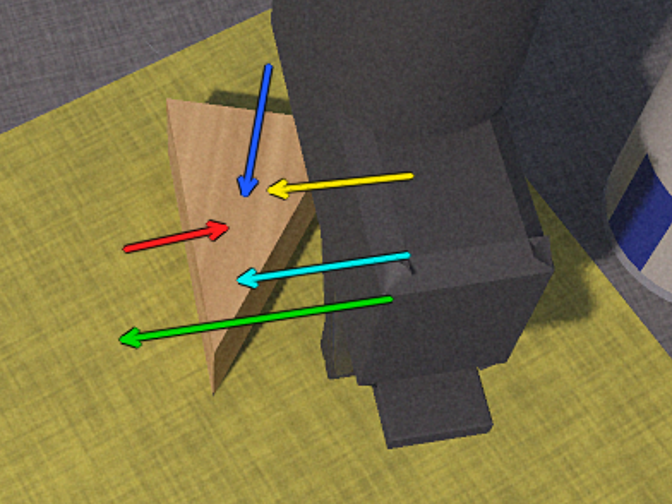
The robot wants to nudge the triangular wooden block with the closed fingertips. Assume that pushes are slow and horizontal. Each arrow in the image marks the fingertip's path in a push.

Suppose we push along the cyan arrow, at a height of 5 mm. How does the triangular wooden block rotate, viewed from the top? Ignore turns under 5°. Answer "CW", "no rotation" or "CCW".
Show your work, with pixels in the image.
The push goes from [407, 255] to [240, 280].
In the image, it goes mostly left.
The center of mass is at [240, 213]. Projected to the push's height, it's at [239, 230].
The push's line passes below the center of mass.
Pushing left, below the center of mass, turns it clockwise.
Answer: CW
